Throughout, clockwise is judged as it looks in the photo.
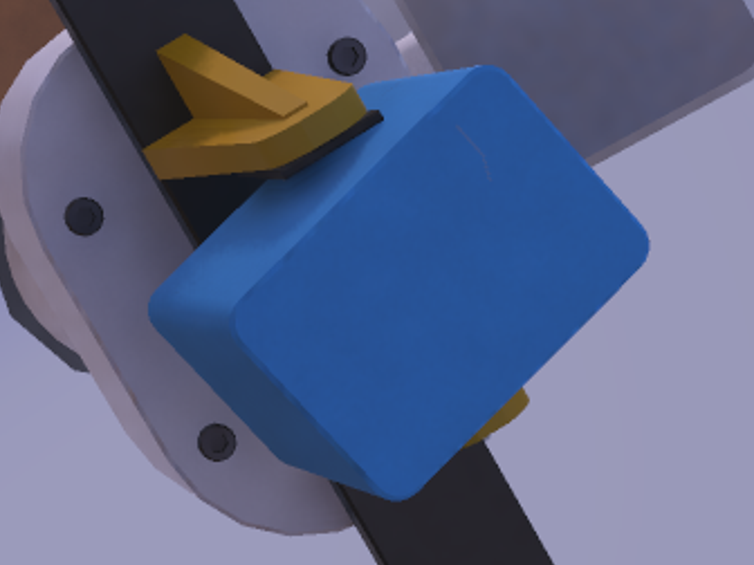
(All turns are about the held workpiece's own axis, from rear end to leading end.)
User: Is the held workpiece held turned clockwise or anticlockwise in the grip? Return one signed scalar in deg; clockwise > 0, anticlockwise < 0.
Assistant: -13

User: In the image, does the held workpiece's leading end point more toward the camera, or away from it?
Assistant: Toward
